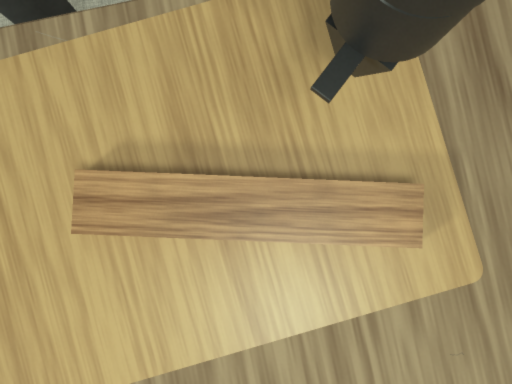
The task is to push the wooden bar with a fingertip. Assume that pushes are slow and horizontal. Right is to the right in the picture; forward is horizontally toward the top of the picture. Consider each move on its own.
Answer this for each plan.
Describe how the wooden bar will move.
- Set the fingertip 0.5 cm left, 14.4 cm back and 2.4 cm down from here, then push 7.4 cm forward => It slides, and turns counterclockwise by about 25° (seen from above).
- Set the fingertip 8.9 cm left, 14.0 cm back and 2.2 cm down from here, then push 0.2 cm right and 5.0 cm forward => It slides, and turns clockwise by about 20° (seen from above).
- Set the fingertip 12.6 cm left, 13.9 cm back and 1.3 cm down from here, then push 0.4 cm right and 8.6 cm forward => It slides, and turns clockwise by about 30° (seen from above).
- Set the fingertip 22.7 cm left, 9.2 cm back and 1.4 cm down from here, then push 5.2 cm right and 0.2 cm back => It slides along with almost no turn.
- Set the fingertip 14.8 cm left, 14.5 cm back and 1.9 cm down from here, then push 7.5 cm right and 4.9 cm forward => It slides, and turns clockwise by about 15° (seen from above).
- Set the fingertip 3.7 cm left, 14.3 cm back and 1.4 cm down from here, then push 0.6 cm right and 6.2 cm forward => It slides, and turns counterclockwise by about 25° (seen from above).
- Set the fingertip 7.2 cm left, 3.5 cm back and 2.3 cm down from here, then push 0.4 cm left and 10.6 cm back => It slides, and turns counterclockwise by about 25° (seen from above).
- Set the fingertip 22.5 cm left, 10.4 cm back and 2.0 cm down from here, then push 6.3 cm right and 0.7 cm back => It slides along with almost no turn.
